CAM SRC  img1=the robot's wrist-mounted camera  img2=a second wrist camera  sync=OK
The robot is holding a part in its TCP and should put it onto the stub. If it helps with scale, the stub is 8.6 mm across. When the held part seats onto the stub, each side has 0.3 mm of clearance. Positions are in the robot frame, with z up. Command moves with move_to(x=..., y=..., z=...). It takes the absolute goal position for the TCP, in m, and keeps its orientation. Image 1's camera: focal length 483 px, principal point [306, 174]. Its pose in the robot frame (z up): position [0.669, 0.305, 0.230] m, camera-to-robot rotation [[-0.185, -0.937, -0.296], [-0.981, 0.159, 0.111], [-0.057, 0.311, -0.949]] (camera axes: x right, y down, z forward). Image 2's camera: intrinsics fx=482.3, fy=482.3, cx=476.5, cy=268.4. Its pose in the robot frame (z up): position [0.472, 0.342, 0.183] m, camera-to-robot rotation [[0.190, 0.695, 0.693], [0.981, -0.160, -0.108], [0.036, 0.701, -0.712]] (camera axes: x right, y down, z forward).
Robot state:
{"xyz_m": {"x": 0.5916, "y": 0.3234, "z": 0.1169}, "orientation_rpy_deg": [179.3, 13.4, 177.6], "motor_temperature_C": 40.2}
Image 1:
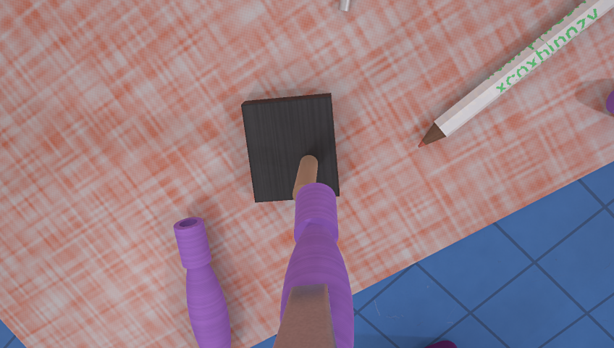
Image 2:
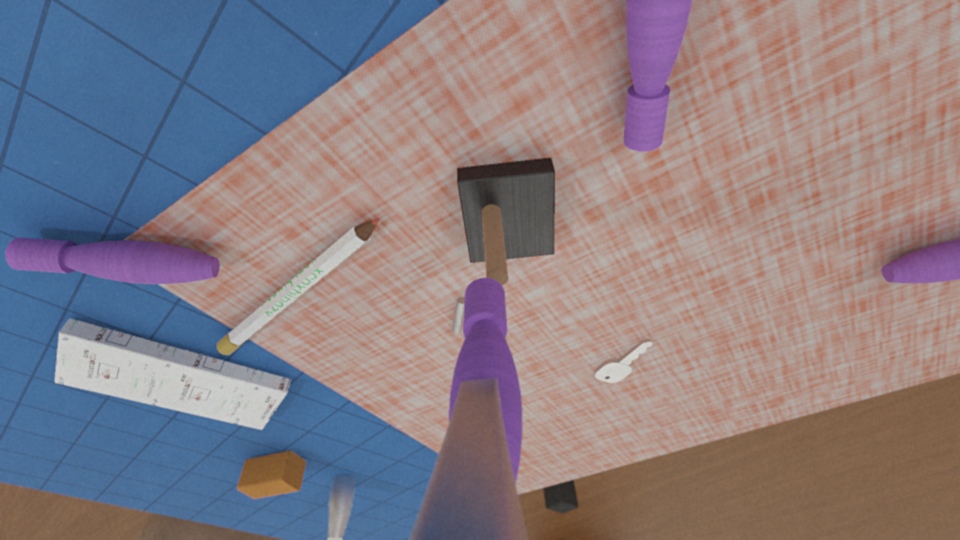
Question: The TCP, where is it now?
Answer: {"x": 0.5916, "y": 0.3234, "z": 0.1169}
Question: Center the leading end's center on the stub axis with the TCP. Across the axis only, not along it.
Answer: move_to(x=0.5916, y=0.3287, z=0.1169)
